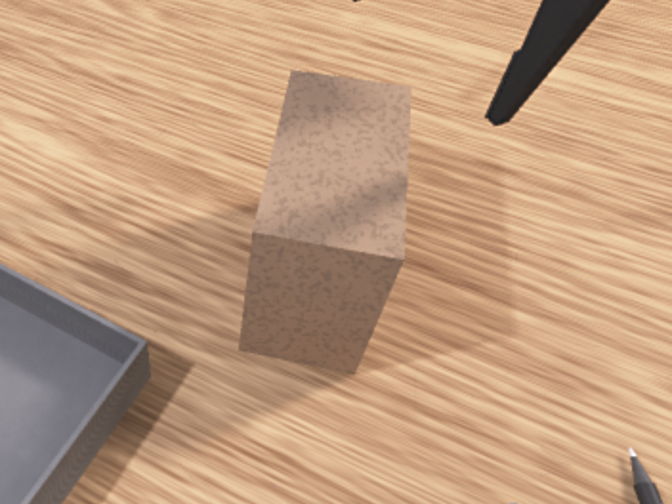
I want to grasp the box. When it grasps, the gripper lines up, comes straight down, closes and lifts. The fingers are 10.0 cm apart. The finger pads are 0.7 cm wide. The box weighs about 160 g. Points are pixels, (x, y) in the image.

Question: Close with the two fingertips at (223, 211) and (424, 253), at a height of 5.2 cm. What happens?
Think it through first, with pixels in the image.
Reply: Way in: clear.
The fingers overlap it by 4.4 cm from their tips.
Width at the pads: 6.0 cm
Once gripped, the pads press on it head-on.
Weight: about 160 g
Center of mass: (322, 221), 1.1 cm horizontally from the middle of where it's gripped
The pads can hold that.
Answer: It's held firmly, and lifts cleanly.
